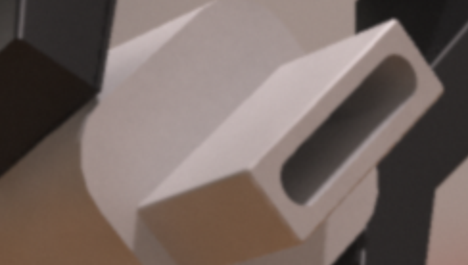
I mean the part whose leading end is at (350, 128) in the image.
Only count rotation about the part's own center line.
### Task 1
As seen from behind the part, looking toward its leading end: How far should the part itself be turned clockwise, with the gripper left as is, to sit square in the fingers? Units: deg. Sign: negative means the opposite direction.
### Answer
22
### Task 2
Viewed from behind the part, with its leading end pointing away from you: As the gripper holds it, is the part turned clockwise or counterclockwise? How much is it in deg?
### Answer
22 degrees counterclockwise
